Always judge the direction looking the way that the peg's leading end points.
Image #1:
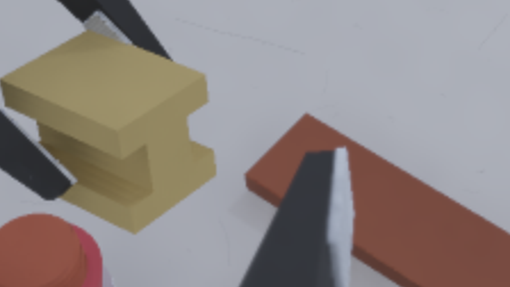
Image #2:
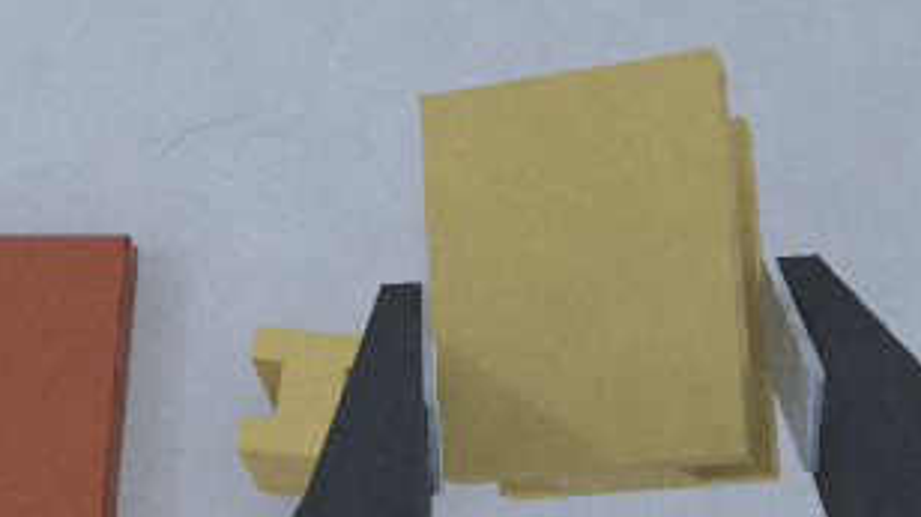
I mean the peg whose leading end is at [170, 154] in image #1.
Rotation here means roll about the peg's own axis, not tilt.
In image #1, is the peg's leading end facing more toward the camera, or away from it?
toward
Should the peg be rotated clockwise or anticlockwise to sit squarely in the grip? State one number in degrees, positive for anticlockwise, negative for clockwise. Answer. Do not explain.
-16
